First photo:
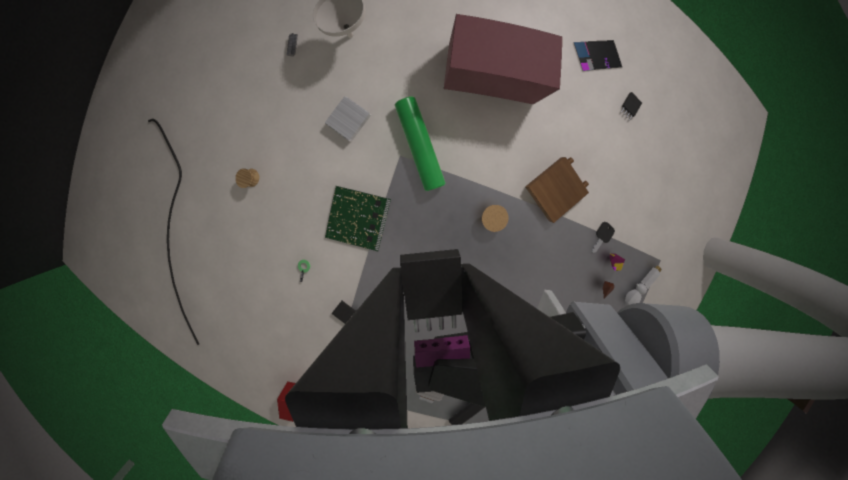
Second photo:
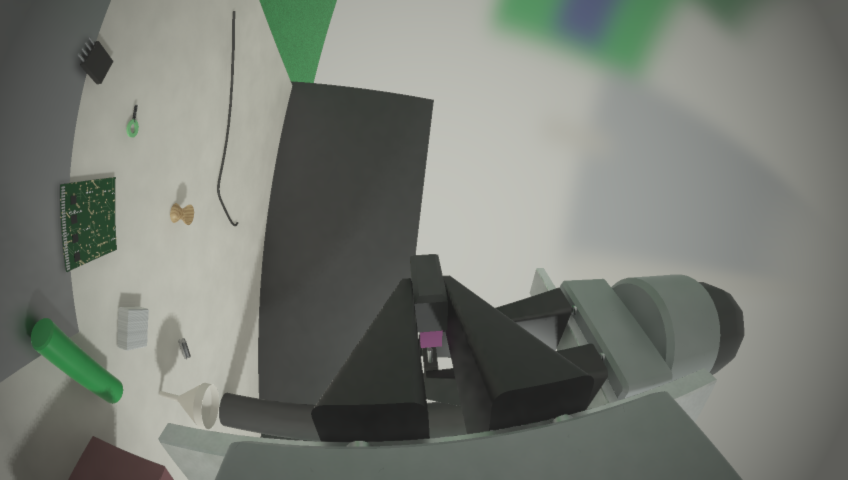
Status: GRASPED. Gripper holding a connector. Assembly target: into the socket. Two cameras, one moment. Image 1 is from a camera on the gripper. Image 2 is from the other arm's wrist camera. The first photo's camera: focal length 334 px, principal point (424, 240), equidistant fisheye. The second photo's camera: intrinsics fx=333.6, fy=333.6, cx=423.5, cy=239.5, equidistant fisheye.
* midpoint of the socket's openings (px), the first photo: (441, 343)
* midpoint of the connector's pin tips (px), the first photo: (435, 329)
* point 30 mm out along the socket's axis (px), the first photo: (437, 283)
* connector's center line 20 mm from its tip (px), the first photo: (432, 288)
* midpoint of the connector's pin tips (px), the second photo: (428, 335)
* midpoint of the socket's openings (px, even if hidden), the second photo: (428, 325)
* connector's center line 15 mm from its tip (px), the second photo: (429, 356)
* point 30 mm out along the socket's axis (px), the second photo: (429, 368)
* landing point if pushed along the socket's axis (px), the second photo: (428, 321)
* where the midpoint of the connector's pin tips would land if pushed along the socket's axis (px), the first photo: (436, 343)

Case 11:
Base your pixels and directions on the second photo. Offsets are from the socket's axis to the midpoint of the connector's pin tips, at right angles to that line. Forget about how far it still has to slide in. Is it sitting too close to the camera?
No

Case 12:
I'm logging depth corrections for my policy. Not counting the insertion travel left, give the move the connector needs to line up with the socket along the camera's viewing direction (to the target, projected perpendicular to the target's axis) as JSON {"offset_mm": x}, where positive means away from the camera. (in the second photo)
{"offset_mm": -2}

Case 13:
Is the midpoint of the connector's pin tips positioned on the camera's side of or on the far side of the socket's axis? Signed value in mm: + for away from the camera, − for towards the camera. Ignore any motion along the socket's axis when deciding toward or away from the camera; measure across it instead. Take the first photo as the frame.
0
